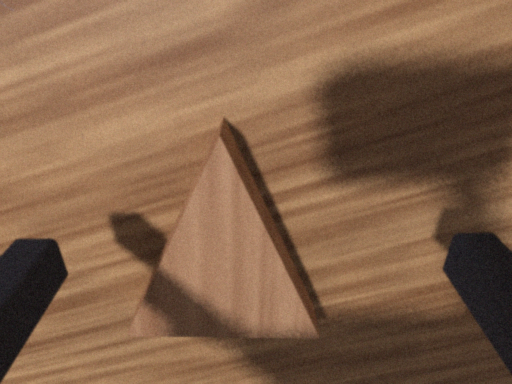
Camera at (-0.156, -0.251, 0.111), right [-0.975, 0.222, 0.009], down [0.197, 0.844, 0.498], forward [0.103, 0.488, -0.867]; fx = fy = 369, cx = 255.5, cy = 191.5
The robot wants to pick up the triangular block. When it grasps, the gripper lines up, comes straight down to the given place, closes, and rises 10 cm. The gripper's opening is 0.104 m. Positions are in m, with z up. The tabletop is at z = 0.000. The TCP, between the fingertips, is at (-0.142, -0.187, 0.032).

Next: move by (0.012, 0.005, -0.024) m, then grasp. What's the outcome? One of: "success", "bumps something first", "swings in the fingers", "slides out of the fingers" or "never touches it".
success

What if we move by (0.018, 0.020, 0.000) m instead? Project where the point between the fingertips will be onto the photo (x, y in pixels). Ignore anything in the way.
(212, 314)

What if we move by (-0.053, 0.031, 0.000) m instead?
(450, 300)
